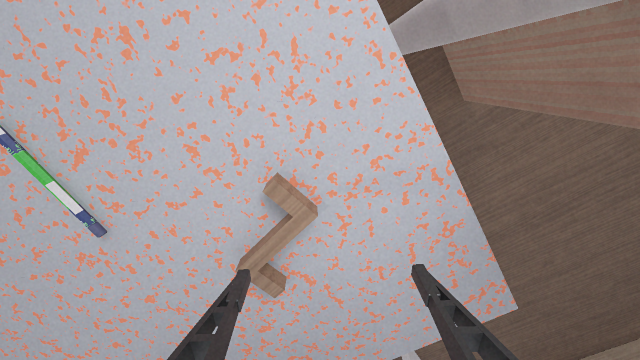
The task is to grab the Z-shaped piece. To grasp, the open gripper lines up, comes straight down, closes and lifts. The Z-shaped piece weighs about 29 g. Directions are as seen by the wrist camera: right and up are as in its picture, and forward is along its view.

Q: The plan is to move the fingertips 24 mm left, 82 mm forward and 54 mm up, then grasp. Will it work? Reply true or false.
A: false

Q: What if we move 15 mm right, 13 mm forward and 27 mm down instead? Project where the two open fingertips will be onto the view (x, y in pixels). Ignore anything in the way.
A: [280, 311] and [427, 307]

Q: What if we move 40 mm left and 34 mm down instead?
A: [178, 336] and [339, 331]

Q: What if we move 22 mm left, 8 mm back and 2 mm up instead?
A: [203, 276] and [373, 272]

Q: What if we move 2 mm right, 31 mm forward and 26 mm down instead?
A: [265, 295] and [397, 291]

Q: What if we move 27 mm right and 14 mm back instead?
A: [296, 284] and [474, 279]

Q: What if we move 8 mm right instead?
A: [265, 274] and [426, 269]

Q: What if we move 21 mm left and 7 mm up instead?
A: [211, 261] and [372, 256]
